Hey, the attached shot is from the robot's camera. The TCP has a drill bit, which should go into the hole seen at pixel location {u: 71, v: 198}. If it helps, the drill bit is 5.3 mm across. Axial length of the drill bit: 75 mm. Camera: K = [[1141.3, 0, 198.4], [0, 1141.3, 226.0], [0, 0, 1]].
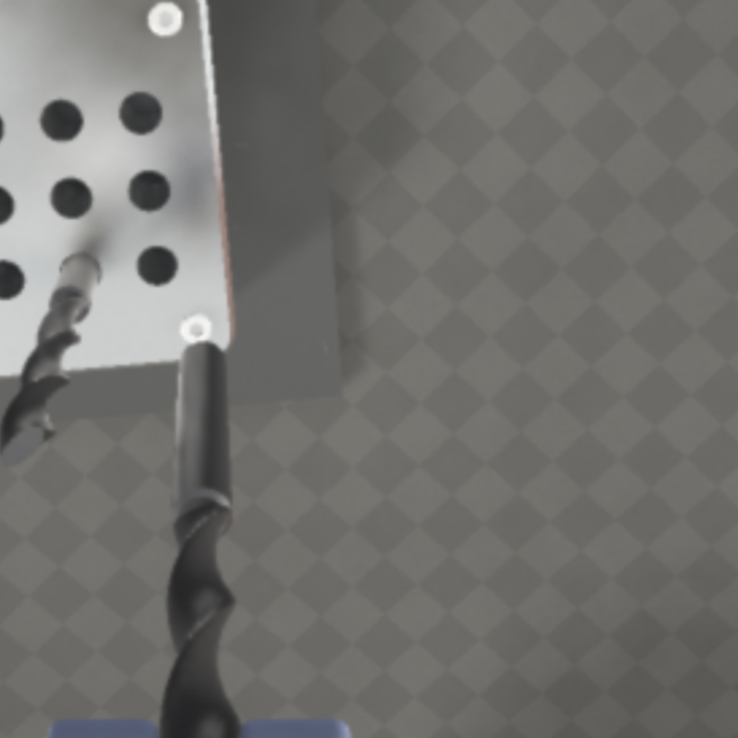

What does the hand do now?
Swing the drill bit's rear end 2.6° up in the image, pivoting on its leading end. Shift the drill bit 17.8 mm left and 11.9 mm up in the image. Then guide it straight in.
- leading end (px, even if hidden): (203, 360)
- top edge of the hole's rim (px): (70, 177)
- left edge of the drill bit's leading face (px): (184, 360)
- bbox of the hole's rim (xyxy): [49, 177, 92, 219]
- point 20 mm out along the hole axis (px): (54, 234)
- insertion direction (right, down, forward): [-0.01, -0.24, 0.97]
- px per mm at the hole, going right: 7.3
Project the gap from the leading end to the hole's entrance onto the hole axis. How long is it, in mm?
Hard to tell from nearly end-on: about 22 to 38 mm. A look from the side would help.
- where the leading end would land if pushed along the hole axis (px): (201, 280)
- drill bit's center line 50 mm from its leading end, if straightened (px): (209, 612)
